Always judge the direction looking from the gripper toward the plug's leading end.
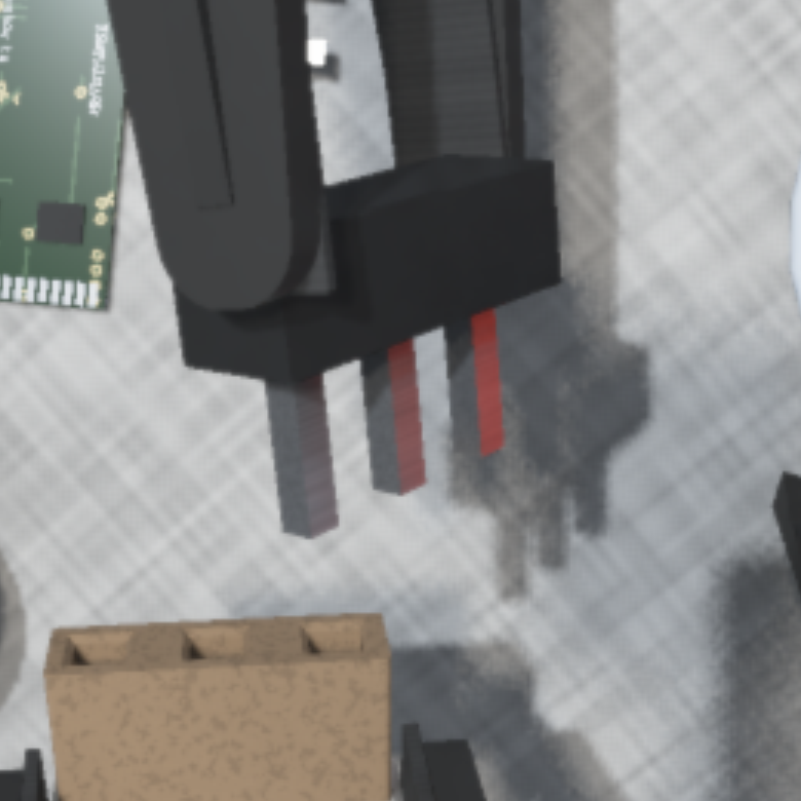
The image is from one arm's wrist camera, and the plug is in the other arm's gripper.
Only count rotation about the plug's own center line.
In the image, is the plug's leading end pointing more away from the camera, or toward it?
Away
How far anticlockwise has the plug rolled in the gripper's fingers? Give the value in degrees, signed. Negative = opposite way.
-17
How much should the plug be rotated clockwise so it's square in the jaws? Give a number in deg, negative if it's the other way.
-17
